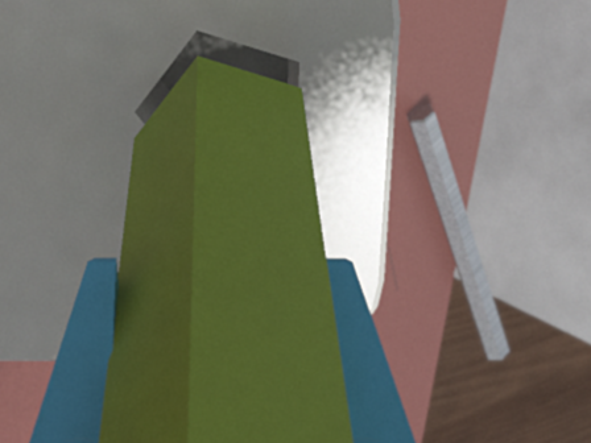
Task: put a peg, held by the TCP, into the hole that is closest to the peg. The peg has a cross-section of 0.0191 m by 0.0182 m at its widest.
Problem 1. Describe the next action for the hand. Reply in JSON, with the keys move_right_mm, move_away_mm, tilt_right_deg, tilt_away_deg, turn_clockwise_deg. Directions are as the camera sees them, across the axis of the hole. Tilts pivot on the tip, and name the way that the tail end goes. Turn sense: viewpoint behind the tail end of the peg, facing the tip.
{"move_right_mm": 0.0, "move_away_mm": 0.1, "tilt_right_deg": 1, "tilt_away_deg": 0, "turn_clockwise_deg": 0}
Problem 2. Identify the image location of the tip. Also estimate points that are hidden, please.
(225, 134)
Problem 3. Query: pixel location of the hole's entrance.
(224, 112)
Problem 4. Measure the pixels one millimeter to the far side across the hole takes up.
8.1
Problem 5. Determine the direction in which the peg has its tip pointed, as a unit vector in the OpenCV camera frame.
[0.01, -0.44, 0.90]
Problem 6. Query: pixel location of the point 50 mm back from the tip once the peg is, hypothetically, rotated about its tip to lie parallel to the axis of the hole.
(236, 380)
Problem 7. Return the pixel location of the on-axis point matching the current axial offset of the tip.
(225, 135)
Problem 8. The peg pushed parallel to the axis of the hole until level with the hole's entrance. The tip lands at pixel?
(224, 110)
